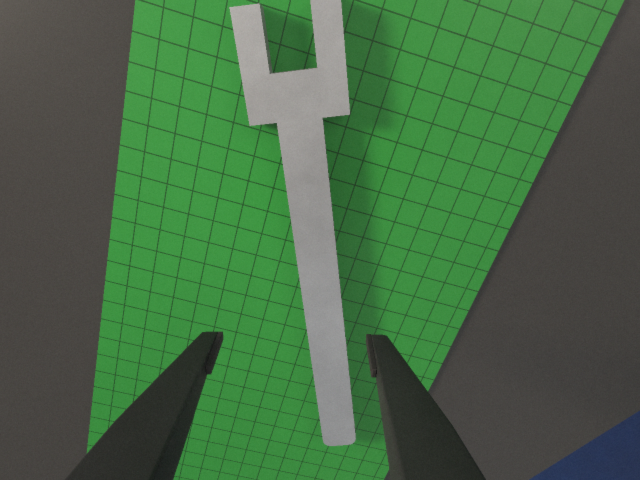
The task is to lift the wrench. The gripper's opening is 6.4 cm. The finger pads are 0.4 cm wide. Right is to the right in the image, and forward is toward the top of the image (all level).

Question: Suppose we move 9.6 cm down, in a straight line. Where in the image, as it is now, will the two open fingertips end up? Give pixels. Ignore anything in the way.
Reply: (254, 247) and (352, 249)

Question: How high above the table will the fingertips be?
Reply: -1.5 cm

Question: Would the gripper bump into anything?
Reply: Yes.
